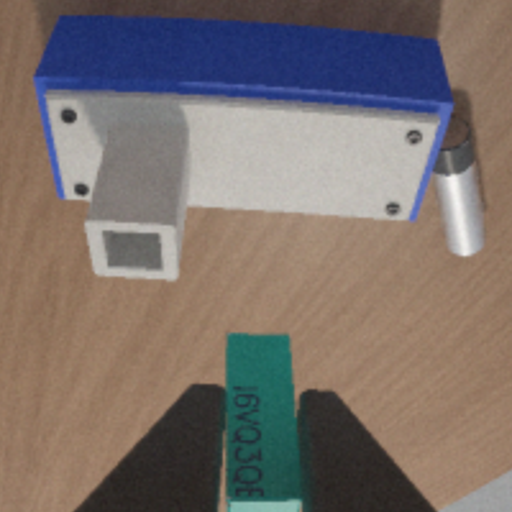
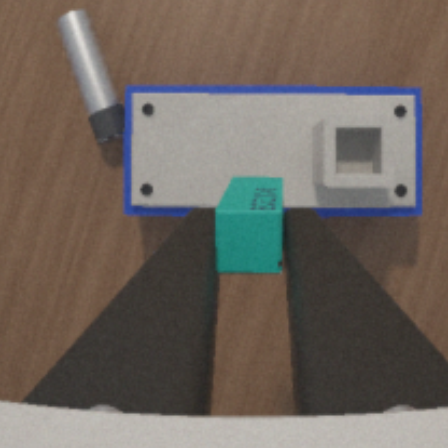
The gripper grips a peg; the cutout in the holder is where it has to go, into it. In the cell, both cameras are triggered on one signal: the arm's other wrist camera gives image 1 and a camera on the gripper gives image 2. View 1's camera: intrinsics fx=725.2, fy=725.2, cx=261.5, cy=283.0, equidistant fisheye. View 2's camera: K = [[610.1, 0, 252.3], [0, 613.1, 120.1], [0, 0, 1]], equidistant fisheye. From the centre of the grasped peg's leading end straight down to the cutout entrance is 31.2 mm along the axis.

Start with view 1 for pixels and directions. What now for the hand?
Swing the peg's rear end 2° left and 10° to the far side, pivoting on its tip. Move the peg 27.0 mm left and 14.8 mm to the far side. Then slide it straight in.
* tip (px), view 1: (256, 352)
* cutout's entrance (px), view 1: (132, 251)
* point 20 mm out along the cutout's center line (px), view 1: (119, 327)
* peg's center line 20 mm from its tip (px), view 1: (260, 444)
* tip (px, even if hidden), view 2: (258, 201)
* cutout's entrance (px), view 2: (358, 151)
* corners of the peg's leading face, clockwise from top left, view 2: (234, 178), (281, 178), (281, 224), (235, 223)
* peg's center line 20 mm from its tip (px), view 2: (253, 223)
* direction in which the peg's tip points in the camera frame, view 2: [0.06, -0.08, 1.00]
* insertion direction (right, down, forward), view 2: [0.00, 0.09, 1.00]
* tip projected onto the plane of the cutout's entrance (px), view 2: (257, 196)
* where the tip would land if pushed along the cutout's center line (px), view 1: (261, 222)
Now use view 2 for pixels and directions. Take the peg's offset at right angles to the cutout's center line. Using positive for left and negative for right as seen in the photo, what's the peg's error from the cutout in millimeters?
+28.2 mm
